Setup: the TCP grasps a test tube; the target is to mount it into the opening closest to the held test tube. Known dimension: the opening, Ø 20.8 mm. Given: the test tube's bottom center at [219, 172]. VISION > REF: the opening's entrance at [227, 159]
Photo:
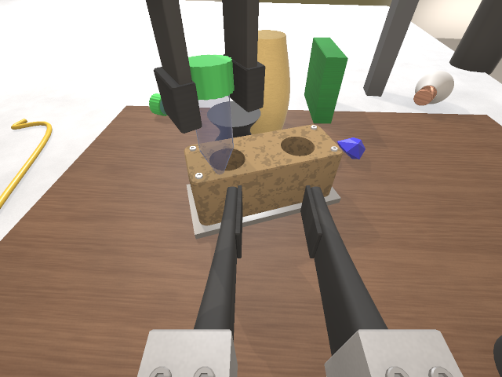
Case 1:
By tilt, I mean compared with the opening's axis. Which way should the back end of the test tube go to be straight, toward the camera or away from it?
Toward the camera, by 5°.
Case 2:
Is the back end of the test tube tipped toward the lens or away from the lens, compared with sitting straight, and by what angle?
Away from the lens, 5°
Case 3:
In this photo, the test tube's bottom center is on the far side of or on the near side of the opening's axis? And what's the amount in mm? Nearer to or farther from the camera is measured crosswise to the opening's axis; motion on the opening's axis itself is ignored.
11 mm to the near side
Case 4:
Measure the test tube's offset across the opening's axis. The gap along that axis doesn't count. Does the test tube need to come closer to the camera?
No.
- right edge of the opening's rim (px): [245, 157]
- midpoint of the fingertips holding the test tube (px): [214, 109]
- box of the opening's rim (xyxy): [209, 148, 245, 170]
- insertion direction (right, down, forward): [0.00, 0.72, 0.70]
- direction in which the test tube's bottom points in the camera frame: [0.03, 0.78, 0.63]
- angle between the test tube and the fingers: 8 degrees
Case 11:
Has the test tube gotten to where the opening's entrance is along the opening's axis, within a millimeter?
yes
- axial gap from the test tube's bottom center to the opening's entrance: 0 mm
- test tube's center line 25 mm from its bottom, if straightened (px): [215, 132]
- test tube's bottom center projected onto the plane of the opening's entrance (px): [220, 172]
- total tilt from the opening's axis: 5 degrees
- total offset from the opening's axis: 12 mm
